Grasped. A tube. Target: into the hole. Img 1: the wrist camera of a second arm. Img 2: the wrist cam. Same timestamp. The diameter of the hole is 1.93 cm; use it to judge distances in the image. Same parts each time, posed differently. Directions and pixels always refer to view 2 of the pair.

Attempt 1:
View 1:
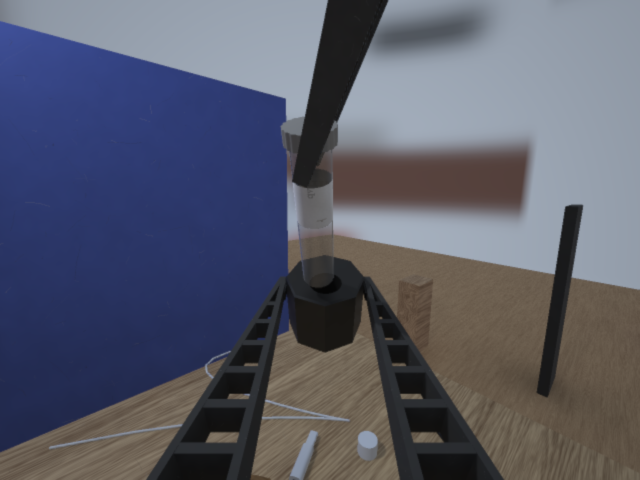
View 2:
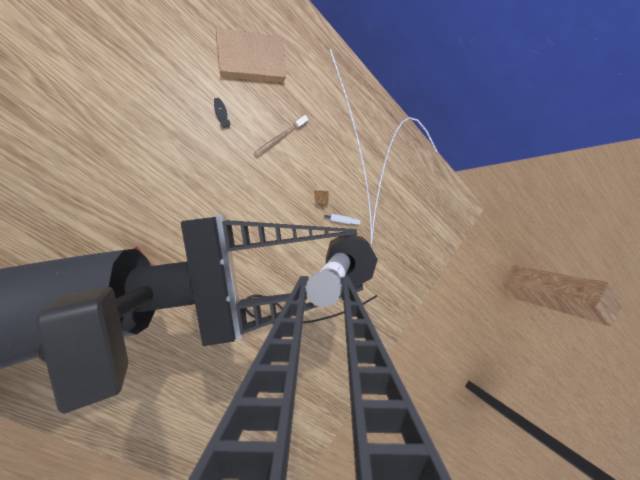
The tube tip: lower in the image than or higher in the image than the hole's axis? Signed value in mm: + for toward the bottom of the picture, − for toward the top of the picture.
-3.5

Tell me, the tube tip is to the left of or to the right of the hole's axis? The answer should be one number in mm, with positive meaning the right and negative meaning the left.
-4.7

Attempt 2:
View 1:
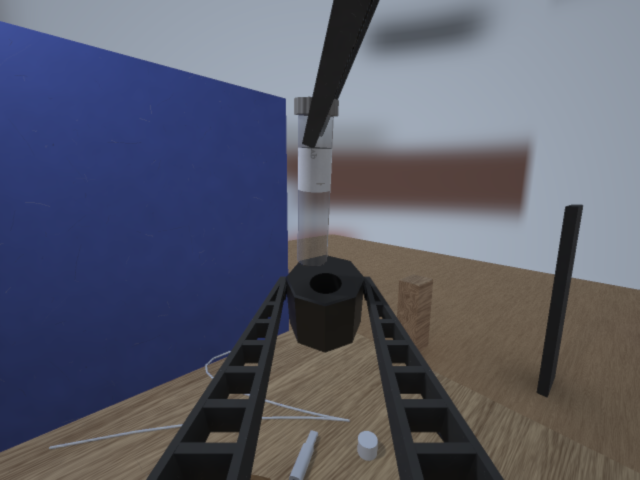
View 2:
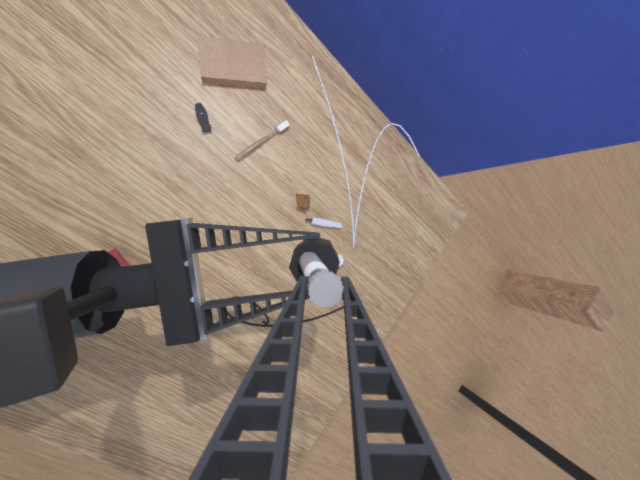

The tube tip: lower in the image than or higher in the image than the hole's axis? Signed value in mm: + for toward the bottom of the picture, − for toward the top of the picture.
-8.1

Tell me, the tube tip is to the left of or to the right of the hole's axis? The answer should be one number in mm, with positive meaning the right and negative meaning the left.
1.9

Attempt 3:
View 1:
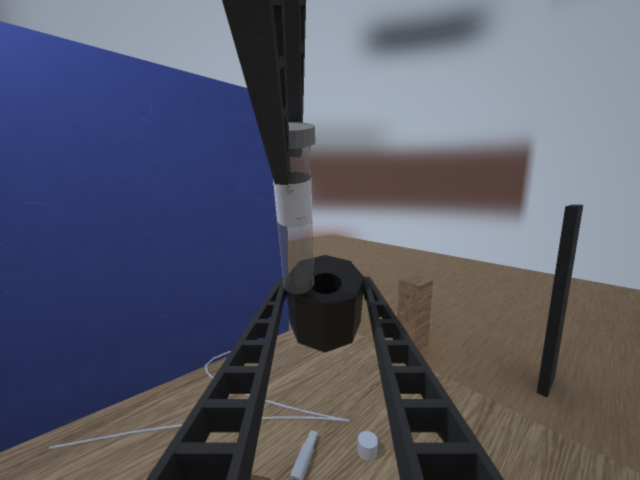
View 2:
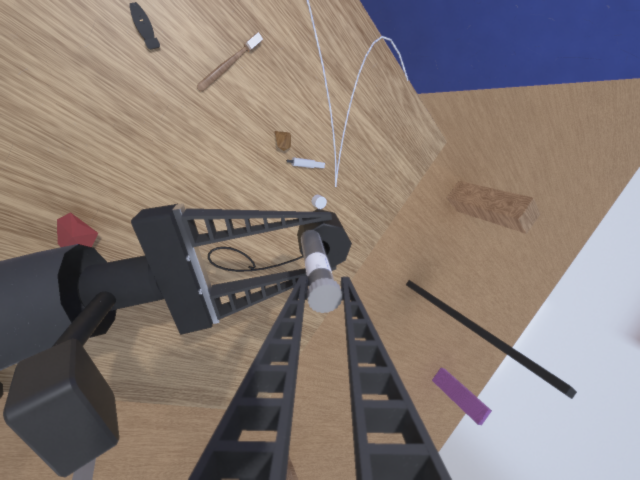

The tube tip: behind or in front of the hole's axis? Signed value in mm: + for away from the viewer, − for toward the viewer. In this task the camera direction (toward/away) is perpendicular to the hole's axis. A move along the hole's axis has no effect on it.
-16.0

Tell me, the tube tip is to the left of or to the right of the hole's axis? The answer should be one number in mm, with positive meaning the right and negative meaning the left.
-5.3
